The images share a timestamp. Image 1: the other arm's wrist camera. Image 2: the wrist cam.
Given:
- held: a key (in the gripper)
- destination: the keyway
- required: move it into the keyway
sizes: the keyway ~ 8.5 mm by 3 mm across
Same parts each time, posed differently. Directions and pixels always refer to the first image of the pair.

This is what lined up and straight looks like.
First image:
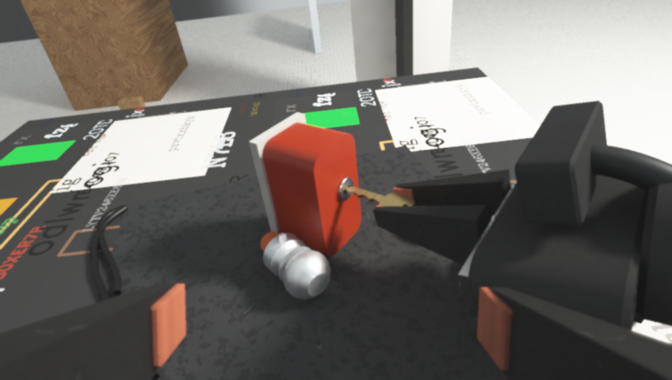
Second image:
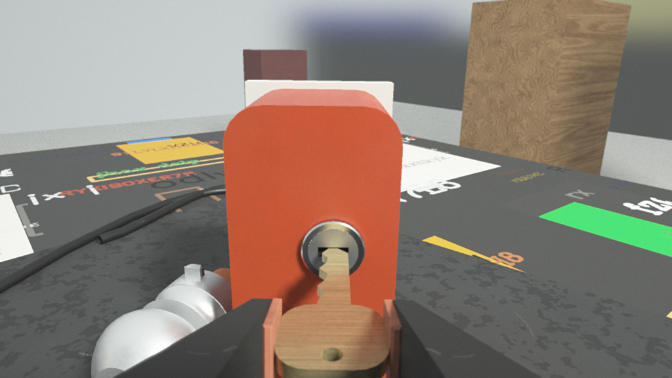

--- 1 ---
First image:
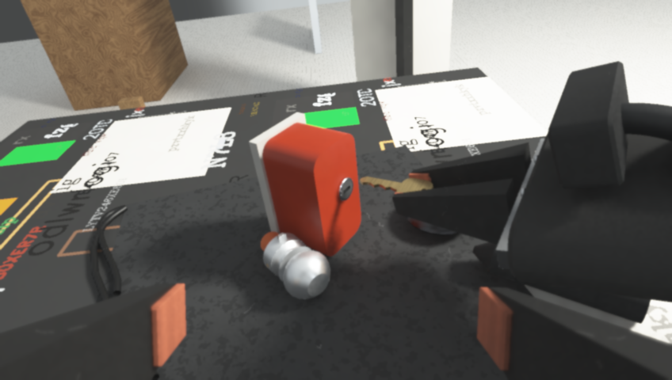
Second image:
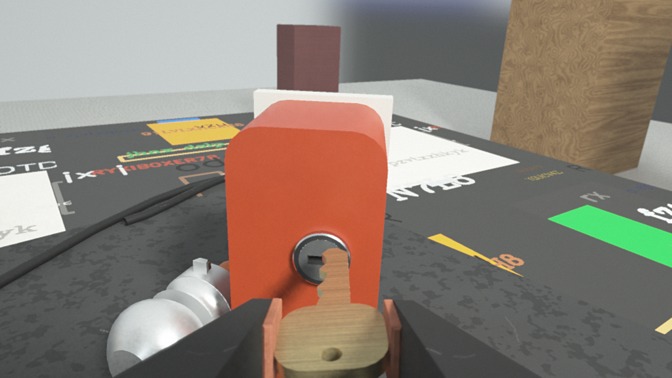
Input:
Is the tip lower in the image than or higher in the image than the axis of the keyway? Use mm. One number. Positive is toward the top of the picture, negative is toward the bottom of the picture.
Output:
9.1
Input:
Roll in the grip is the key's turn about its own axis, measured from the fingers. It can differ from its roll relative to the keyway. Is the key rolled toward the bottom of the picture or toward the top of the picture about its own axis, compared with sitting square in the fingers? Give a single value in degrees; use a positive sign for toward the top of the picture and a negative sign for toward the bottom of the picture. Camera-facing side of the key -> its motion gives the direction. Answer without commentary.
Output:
-4.7
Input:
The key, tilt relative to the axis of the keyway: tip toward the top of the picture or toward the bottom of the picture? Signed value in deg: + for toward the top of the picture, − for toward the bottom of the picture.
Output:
-5.0
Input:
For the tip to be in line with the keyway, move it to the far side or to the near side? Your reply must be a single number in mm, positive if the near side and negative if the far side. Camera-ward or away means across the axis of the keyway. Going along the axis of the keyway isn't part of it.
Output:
-2.3
